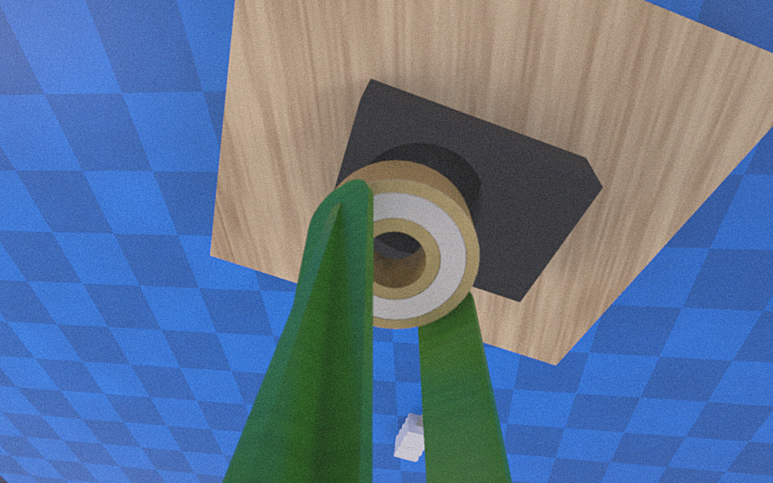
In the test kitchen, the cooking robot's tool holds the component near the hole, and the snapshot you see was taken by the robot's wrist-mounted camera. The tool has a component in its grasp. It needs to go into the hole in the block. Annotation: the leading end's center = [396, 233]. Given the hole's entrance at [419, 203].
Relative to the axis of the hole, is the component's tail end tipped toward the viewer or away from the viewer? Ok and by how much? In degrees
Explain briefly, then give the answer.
Leading end at [396, 233]
10 mm back along its center line: [395, 248]
If it were straight, that would be at [392, 253]
The difference has a component of 5.0 px toward the viewer
At about 2.77 px/mm, that's 5.0 / 2.77 = 1.8 mm
Its tail end leans asin(1.8 / 10) = 10° that way, so its leading end points away from the viewer
Answer: 10° toward
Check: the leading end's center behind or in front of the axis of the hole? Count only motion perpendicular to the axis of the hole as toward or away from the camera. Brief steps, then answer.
Leading end at [396, 233], hole at [419, 203]
Gap along the axis ≈ 29.0 mm
Pushed straight in, it lands at [404, 188]
Its miss has a component of 12.6 px toward the viewer
Scale that way ≈ 2.41 px/mm
Offset = 12.6 / 2.41 = 5.2 mm
Answer: In front
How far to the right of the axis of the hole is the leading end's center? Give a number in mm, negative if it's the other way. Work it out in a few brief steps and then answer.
Leading end at [396, 233], hole at [419, 203]
Gap along the axis ≈ 29.0 mm
Pushed straight in, it lands at [404, 188]
Its miss has a component of 17.1 px to the left
Scale that way ≈ 2.76 px/mm
Offset = 17.1 / 2.76 = 6.2 mm
Answer: -6.2
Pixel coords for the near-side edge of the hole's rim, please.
[428, 143]
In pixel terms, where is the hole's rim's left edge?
[356, 194]
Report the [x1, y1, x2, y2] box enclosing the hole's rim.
[356, 142, 484, 254]
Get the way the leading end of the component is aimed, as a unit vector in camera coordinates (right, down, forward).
[0.05, -0.44, 0.89]
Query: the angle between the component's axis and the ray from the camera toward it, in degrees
24
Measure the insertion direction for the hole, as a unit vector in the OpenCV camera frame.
[0.12, -0.59, 0.80]
